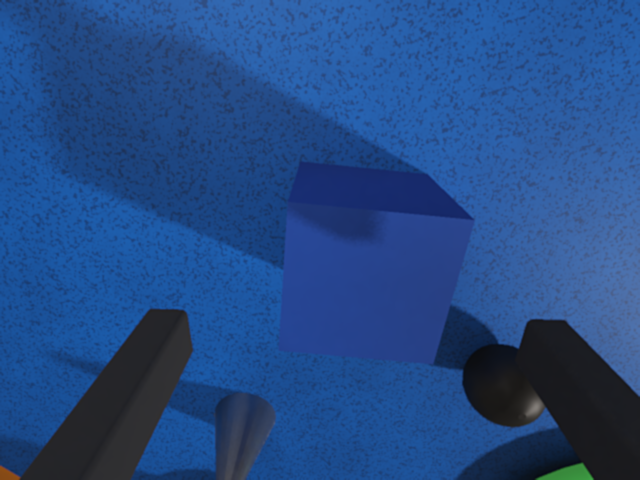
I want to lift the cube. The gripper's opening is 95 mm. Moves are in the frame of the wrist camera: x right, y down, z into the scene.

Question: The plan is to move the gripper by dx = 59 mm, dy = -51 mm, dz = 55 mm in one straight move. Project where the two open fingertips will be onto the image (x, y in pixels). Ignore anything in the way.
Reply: (369, 184) and (584, 189)

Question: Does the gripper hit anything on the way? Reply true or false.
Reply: true

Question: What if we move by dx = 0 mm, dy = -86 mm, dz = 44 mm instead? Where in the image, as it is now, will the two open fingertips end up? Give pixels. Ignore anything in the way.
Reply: (229, 95) and (459, 100)

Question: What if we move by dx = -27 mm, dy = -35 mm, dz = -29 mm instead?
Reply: (16, 198) and (464, 209)

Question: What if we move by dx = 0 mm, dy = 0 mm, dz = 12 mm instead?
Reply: (205, 320) and (497, 328)

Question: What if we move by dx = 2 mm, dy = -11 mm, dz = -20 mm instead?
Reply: (170, 302) and (572, 313)

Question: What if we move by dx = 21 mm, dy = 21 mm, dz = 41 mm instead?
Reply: (278, 357) and (513, 364)

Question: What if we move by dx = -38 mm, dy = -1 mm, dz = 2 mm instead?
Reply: (65, 325) and (385, 334)
